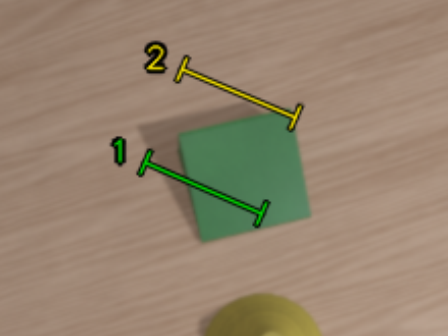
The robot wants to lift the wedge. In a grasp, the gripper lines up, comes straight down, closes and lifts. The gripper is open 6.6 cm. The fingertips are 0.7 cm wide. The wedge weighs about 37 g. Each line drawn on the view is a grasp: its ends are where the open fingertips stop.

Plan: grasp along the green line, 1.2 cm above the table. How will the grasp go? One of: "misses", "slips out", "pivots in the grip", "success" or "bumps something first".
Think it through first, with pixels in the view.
Open fingertips: (145, 162) and (261, 213)
Way in: clear.
The fingers overlap it by 0.4 cm from their tips.
They meet a corner or a slope.
That's too steep for friction to hold.
Answer: slips out
